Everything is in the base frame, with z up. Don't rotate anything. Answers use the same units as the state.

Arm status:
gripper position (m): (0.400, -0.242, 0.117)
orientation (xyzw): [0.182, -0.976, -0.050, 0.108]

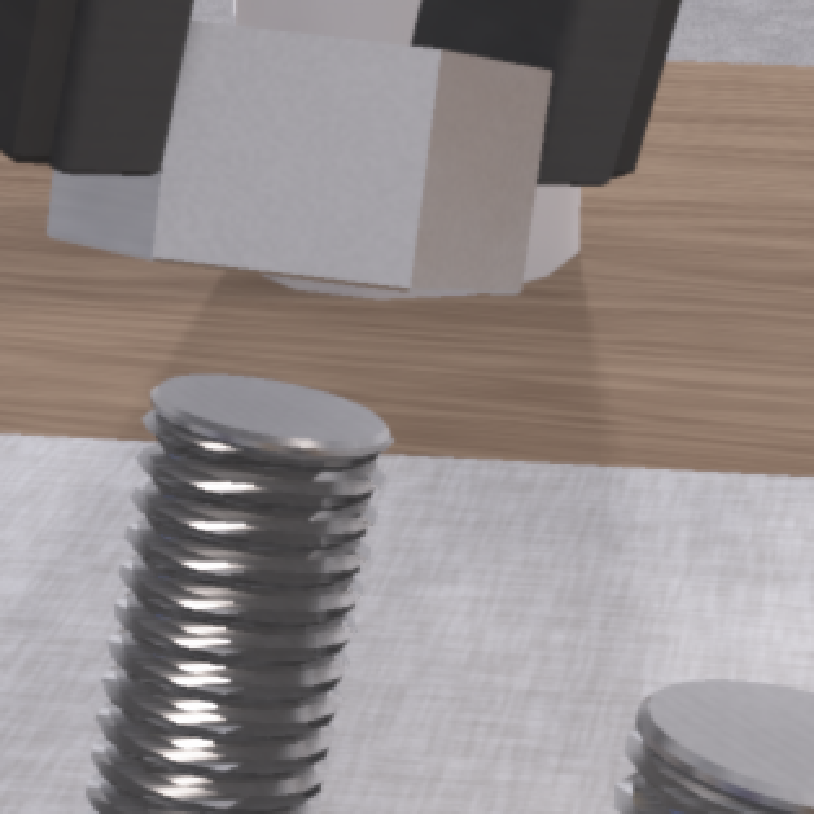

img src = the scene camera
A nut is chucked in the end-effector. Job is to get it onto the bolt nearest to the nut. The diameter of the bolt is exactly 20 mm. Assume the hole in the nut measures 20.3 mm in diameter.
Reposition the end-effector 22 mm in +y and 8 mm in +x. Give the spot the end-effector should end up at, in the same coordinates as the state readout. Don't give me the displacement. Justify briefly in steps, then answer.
Now at (0.400, -0.242, 0.117)
Move by (0.008, 0.022, 0.000)
x: 0.400 + 0.008 = 0.408
y: -0.242 + 0.022 = -0.220
z: 0.117 + 0.000 = 0.117
So: (0.408, -0.220, 0.117)
